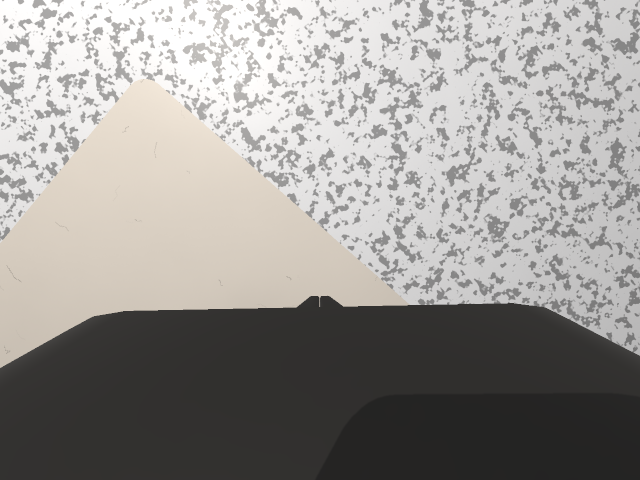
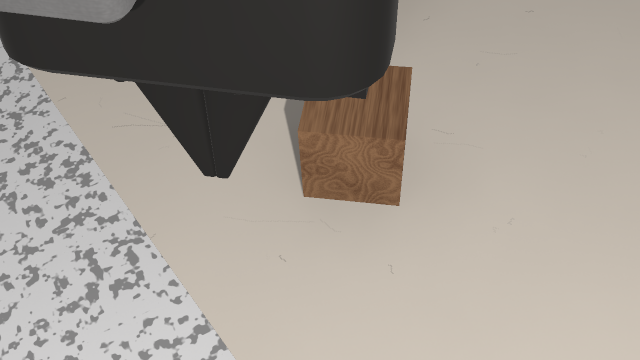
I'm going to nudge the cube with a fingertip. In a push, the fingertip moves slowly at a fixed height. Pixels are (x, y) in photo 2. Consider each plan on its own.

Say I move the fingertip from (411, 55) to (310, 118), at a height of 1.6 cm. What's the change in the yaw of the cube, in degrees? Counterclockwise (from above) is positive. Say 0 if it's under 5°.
26

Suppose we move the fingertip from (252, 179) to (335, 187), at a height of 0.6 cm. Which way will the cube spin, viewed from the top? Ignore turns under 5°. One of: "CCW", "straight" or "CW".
CCW

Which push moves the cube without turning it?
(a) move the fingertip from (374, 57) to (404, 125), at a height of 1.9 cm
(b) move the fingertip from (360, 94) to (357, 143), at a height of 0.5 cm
(b)

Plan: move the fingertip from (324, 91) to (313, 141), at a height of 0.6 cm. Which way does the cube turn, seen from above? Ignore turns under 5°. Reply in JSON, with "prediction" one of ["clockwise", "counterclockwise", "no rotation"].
{"prediction": "counterclockwise"}

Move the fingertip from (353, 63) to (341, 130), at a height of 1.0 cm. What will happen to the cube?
It slides, and turns counterclockwise by about 10° (seen from above).

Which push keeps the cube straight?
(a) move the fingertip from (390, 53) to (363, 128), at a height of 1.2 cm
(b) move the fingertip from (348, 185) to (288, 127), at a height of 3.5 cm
(a)
